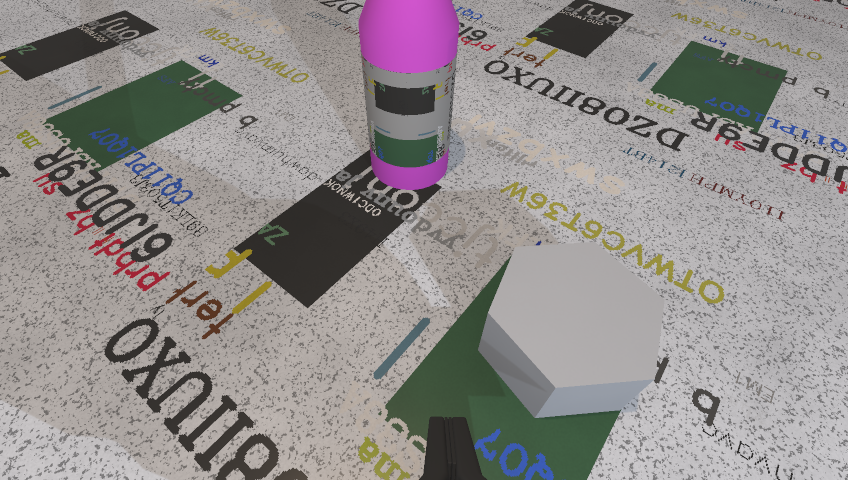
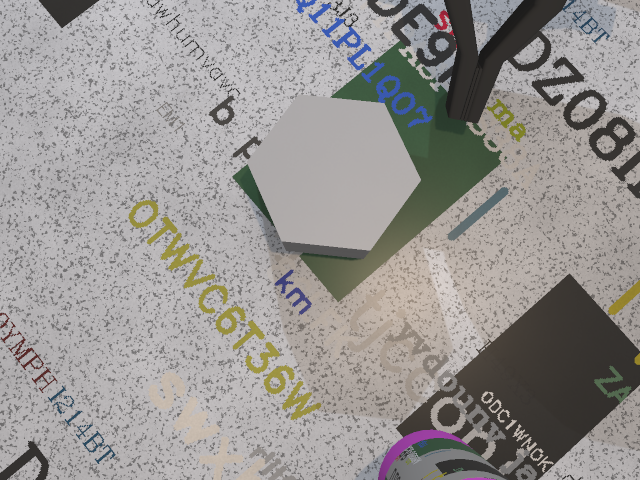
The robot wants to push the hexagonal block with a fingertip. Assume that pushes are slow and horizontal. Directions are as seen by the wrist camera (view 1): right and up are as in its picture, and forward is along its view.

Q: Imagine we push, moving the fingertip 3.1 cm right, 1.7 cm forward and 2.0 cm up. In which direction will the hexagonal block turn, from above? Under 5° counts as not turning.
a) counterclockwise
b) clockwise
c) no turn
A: c

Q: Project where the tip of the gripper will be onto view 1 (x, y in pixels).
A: (532, 361)
